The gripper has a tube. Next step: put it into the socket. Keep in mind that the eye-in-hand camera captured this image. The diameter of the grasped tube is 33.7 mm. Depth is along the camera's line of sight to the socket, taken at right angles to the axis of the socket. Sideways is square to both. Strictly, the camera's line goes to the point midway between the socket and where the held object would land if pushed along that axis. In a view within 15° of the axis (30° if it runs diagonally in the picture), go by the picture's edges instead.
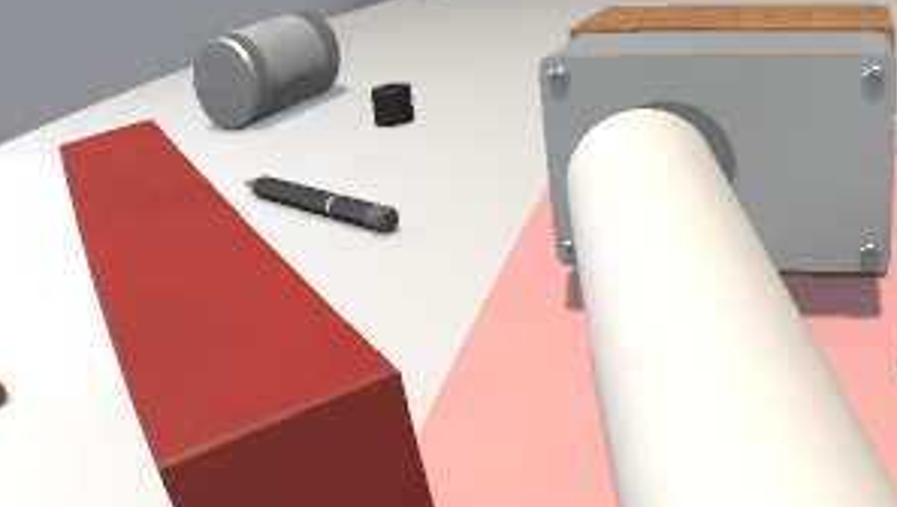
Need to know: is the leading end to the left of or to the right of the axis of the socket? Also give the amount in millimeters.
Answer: left, 3.8 mm

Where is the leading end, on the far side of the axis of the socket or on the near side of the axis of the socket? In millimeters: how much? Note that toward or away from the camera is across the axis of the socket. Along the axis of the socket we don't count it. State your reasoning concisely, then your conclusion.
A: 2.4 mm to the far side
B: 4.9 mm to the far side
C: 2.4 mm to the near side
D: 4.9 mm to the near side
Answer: Leading end at (641, 180), socket at (669, 165)
Gap along the axis ≈ 29.6 mm
Pushed straight in, it lands at (665, 142)
Its miss has a component of 18.1 px to the near side
Scale that way ≈ 3.69 px/mm
Offset = 18.1 / 3.69 = 4.9 mm
So: D

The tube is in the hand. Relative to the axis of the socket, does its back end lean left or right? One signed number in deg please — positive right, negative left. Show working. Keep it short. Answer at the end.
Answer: Leading end at (641, 180)
50 mm back along its center line: (679, 293)
If it were straight, that would be at (583, 275)
The difference has a component of 92.2 px right
At about 5.73 px/mm, that's 92.2 / 5.73 = 16.1 mm
Its back end leans asin(16.1 / 50) = 19° that way, so its leading end points left
So: 19

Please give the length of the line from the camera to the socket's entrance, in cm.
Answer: 23.3 cm

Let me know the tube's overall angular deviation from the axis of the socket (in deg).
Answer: 20°
